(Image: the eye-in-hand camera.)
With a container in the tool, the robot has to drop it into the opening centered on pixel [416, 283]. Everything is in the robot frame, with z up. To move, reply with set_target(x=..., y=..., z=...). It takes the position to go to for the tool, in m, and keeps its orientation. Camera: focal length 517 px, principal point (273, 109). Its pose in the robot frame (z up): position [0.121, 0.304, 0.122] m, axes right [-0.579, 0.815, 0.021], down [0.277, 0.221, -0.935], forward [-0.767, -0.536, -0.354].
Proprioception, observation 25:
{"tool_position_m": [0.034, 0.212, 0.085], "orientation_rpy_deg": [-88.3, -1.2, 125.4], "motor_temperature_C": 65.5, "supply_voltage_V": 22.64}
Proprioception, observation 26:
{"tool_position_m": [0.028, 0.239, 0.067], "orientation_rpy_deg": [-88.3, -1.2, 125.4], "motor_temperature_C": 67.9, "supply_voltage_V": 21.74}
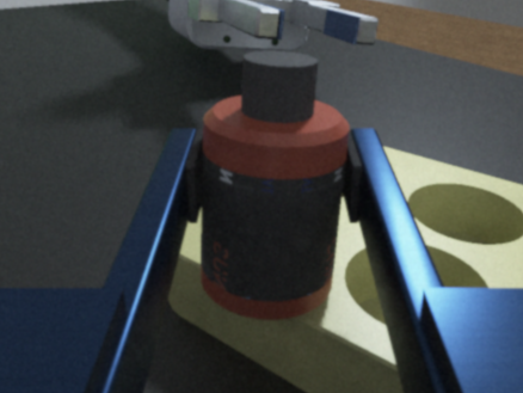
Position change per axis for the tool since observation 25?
[-0.006, 0.027, -0.018]
